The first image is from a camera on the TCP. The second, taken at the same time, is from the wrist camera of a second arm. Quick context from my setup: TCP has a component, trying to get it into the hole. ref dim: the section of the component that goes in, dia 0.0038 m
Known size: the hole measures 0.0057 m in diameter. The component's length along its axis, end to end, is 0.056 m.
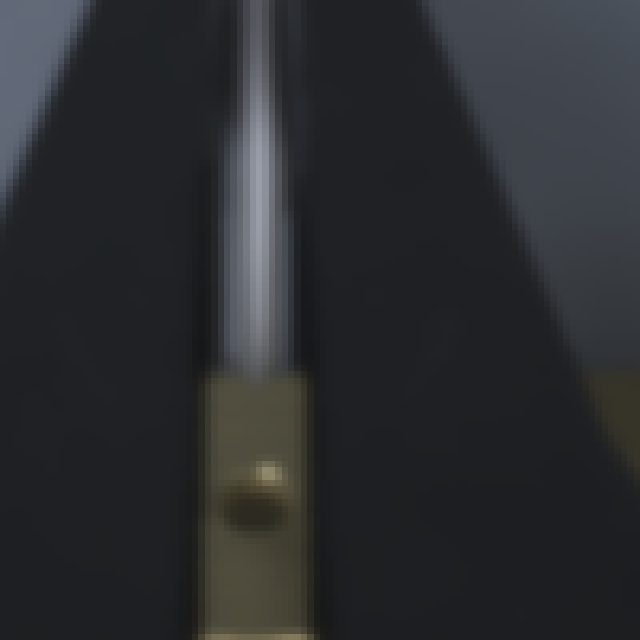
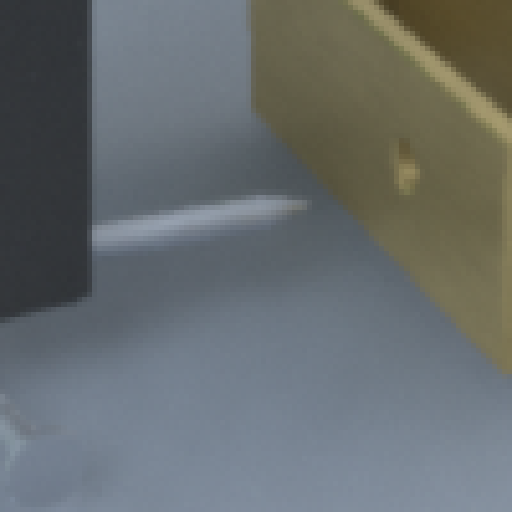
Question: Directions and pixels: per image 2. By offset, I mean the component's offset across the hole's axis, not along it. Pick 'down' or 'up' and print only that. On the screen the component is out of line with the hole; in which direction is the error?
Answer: down
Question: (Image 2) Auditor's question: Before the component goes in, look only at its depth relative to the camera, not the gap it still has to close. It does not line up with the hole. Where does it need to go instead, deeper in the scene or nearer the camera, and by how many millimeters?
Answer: Nearer the camera, 1 mm
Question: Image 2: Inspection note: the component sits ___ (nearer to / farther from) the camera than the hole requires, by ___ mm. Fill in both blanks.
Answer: Farther from, 1 mm
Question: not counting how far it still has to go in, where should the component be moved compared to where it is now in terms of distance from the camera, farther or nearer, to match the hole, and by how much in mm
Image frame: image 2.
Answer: nearer, 1 mm
